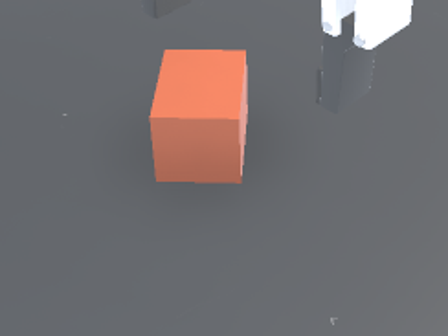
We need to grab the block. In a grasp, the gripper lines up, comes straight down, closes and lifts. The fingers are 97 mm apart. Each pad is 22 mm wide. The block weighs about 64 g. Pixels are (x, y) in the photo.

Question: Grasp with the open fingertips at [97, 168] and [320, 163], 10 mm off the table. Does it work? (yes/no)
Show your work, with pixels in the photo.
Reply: Way in: clear.
The fingers overlap it by 26 mm from their tips.
Width at the pads: 37 mm
Once gripped, the pads press on it head-on.
Weight: about 64 g
Center of mass: [202, 114], 23 mm horizontally from the middle of where it's gripped
The pads can hold that.
Answer: yes
